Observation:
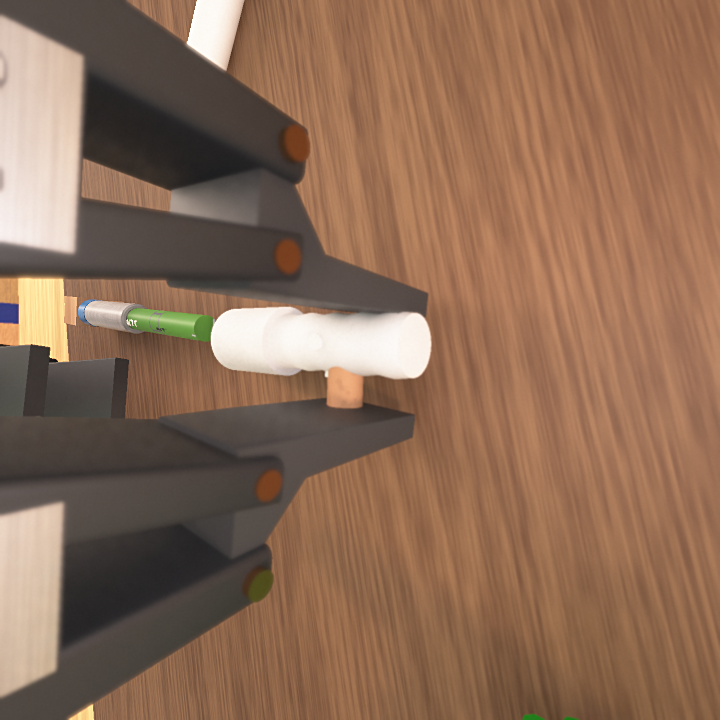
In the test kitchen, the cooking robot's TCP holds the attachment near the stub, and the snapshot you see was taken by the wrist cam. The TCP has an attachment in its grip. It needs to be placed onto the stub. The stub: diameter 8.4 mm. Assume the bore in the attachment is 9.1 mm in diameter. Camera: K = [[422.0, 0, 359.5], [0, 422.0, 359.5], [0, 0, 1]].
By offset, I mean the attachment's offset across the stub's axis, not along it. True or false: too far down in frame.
True
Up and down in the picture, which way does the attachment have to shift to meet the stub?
Up
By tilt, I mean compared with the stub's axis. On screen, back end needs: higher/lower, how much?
Lower, 4°
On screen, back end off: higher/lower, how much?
Higher, 4°
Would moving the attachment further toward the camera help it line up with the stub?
Yes
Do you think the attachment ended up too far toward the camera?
No
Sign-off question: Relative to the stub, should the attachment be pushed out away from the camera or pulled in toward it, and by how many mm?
In toward the camera, 1.1 mm
